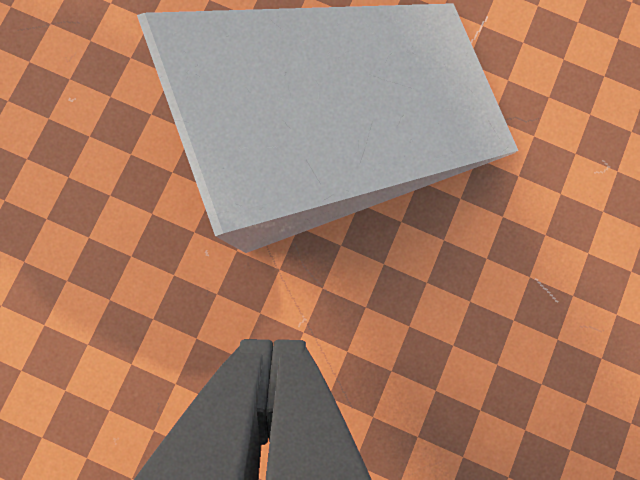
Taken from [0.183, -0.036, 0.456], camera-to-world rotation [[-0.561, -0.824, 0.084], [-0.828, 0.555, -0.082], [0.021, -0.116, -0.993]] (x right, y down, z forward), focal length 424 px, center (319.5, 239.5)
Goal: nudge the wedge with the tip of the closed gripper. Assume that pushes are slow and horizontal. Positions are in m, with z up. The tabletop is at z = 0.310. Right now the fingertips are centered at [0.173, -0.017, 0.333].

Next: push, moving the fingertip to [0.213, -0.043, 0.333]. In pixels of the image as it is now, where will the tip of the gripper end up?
[274, 190]

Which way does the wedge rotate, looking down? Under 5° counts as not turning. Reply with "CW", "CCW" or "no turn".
CW
